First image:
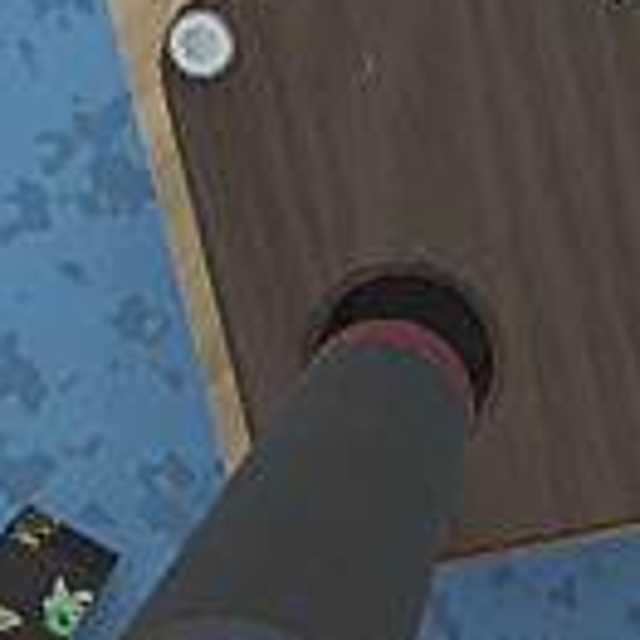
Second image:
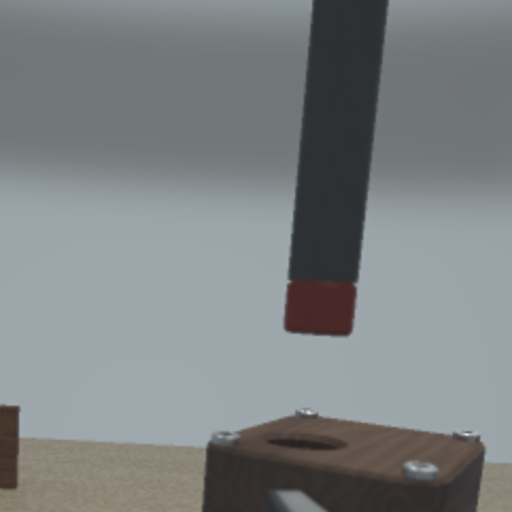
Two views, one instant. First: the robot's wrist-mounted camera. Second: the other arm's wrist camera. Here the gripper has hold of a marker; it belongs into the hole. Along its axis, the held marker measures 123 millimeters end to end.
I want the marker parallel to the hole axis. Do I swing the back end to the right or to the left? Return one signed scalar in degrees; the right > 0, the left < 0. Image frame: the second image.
0.0
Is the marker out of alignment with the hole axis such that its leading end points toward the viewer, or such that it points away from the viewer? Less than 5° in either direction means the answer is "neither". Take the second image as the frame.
neither
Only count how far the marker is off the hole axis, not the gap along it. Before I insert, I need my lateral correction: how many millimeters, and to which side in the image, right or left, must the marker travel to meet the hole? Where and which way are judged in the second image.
0.9 mm, left
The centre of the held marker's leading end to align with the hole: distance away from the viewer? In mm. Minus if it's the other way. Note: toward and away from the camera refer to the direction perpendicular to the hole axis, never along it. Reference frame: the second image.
-0.4
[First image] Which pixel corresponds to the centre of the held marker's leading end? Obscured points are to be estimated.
(387, 401)
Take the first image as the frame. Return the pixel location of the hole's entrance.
(403, 363)
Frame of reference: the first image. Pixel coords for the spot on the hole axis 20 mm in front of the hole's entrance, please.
(387, 397)
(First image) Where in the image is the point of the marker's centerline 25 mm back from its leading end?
(363, 456)
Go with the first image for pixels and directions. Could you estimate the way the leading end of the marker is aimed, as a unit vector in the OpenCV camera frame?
[0.00, -0.24, 0.97]
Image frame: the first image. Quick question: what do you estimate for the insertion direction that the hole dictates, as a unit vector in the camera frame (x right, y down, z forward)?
[0.00, -0.24, 0.97]
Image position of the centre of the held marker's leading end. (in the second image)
(317, 334)
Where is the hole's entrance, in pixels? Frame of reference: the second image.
(302, 440)
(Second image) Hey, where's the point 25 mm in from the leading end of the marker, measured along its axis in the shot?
(327, 226)
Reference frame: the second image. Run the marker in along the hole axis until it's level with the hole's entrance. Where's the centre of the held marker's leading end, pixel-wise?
(306, 440)
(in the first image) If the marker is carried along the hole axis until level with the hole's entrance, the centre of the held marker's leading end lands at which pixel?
(408, 356)
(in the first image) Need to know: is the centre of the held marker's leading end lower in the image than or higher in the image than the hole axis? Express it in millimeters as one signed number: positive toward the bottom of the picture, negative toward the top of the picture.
-0.8
